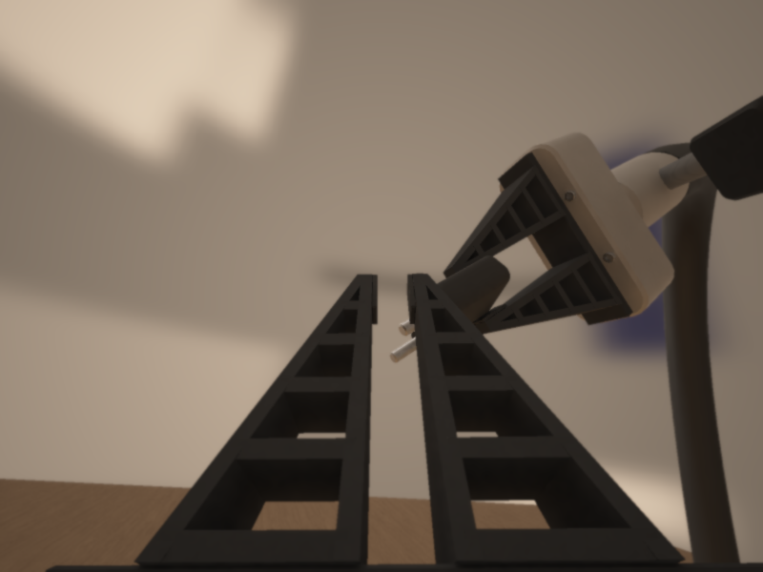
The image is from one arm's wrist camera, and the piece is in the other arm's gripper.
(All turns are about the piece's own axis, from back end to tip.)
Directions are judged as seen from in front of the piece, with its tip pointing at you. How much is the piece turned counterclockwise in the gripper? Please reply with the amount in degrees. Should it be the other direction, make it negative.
+24.8
